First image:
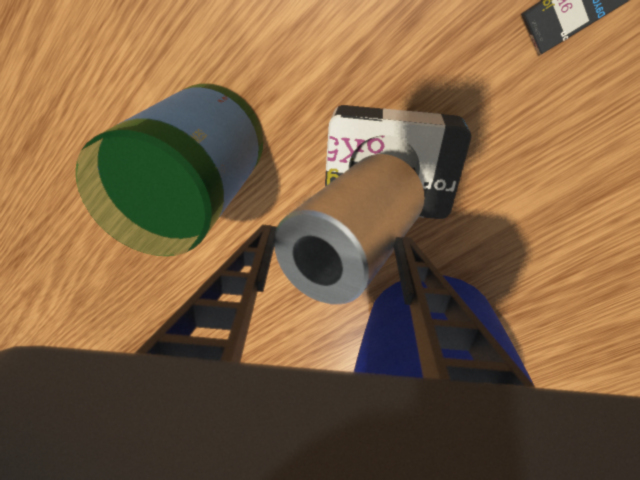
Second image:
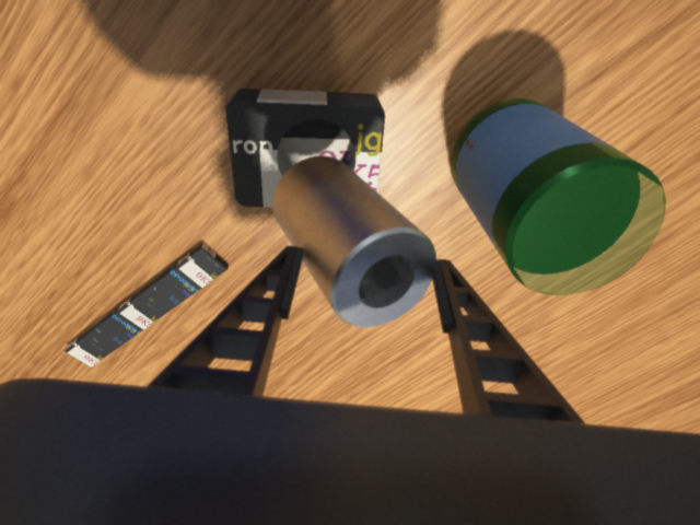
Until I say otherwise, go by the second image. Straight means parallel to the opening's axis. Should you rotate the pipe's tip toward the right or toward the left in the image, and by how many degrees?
Toward the right, 21.1°

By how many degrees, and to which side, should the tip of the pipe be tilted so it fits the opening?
21.1° to the right

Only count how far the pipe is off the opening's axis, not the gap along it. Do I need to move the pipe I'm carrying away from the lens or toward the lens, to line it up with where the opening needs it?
I need to move it toward the lens.

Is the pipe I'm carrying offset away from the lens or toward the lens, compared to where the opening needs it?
It's offset away from the lens.
